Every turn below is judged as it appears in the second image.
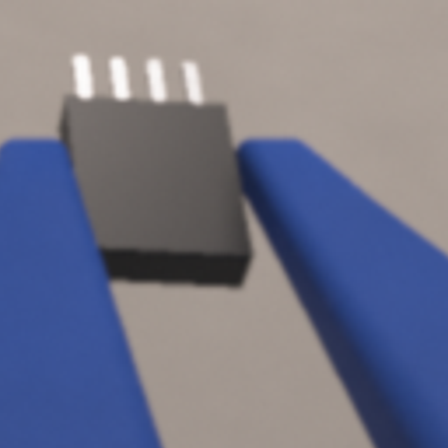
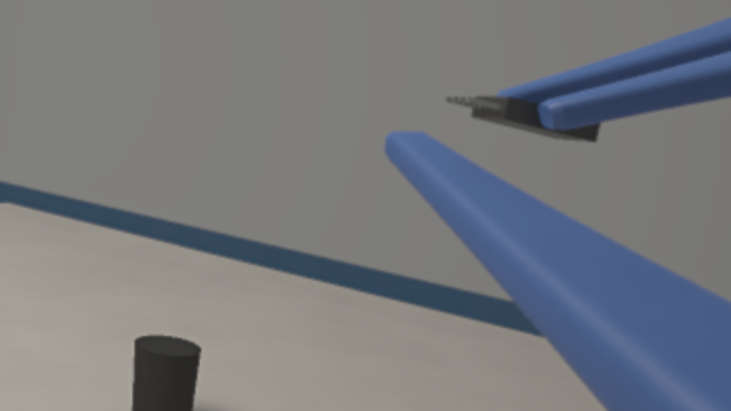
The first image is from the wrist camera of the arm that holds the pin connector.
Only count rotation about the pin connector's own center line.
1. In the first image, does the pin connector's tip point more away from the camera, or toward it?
Away
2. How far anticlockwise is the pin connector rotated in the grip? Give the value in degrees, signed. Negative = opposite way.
5
